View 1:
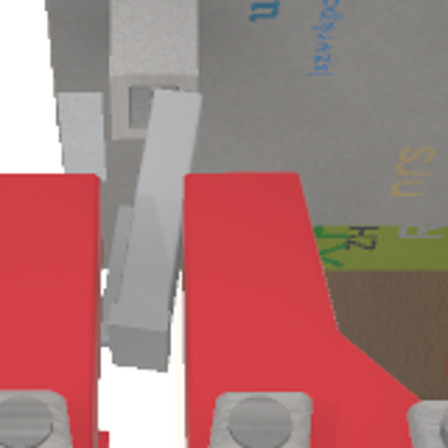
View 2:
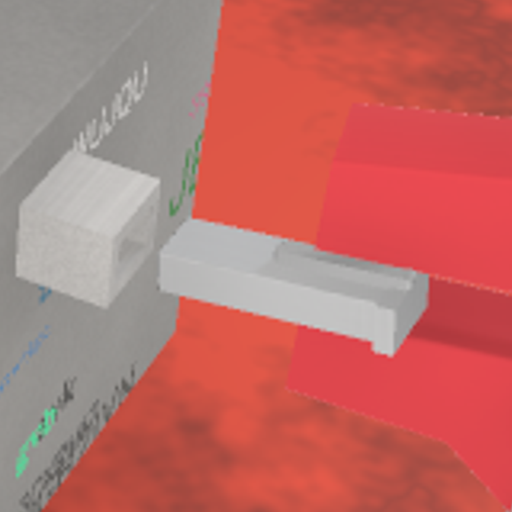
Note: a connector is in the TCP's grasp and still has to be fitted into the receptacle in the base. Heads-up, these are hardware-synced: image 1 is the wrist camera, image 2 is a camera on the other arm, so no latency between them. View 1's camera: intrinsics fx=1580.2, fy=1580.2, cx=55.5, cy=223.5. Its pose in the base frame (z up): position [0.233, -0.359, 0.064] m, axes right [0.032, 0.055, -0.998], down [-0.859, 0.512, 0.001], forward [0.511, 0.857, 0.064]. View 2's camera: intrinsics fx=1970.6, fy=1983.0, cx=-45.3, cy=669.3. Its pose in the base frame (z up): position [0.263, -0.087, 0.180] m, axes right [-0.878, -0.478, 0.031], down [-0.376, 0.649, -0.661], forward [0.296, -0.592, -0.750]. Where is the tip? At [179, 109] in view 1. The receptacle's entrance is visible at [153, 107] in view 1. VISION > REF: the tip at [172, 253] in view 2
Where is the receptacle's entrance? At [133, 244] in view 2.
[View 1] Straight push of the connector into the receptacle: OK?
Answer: Not yet. Swing the connector's tail end 9 degrees right, pivoting on its tip. Shift the connector 2.4 mm left and 3.6 mm away from the camera. Then push it straight in.
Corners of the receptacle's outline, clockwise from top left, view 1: [128, 85], [179, 85], [178, 129], [129, 129]
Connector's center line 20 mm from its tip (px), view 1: [146, 300]
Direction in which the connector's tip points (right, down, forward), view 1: [0.18, -0.87, 0.47]
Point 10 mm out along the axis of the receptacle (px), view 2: [229, 277]
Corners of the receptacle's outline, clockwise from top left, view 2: [152, 203], [147, 244], [115, 284], [120, 243]
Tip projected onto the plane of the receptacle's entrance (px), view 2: [147, 244]
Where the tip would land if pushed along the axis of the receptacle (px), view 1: [178, 85]

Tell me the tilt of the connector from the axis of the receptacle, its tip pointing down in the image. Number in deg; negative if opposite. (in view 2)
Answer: 6
